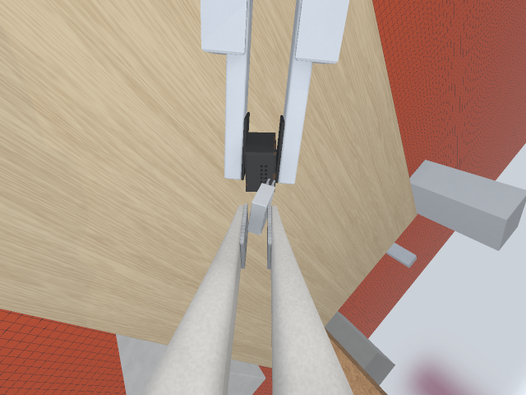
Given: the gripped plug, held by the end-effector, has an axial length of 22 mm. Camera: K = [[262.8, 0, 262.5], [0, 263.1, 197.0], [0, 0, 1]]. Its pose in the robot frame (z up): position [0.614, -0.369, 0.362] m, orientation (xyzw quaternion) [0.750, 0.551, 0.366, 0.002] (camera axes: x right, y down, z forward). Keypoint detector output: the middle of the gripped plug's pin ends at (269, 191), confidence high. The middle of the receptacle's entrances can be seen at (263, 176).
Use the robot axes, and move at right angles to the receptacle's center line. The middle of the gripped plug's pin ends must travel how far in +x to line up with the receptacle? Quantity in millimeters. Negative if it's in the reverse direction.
+7.2
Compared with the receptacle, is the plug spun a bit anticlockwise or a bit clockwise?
clockwise
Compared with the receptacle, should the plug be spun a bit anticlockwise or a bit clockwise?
anticlockwise
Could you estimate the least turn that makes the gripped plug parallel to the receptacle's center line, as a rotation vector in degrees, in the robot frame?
[-14, 1, 1]
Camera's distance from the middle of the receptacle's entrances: 15.1 cm
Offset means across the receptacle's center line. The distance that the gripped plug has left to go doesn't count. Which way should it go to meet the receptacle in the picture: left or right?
Left
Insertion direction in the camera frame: [0.02, -0.57, 0.82]
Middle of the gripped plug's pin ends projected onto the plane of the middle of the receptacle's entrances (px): (269, 164)
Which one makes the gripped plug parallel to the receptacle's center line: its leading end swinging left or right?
Left
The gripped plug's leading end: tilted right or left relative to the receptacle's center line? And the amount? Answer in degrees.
Right, 13.8°
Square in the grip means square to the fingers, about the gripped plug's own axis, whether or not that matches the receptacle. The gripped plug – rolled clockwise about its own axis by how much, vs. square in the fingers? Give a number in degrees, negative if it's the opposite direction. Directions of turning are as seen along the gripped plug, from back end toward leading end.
+9.3
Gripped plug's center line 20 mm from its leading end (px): (257, 216)
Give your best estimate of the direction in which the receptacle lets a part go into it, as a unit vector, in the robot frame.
[-0.01, 0.57, -0.82]
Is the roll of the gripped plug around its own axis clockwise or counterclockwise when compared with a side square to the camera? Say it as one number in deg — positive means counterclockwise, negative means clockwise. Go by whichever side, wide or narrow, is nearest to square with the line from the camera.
+10.0
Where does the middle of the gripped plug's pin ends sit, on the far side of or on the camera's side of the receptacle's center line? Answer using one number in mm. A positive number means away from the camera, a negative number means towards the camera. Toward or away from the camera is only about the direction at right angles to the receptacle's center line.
-7.7
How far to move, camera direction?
7.7 mm away from the camera.
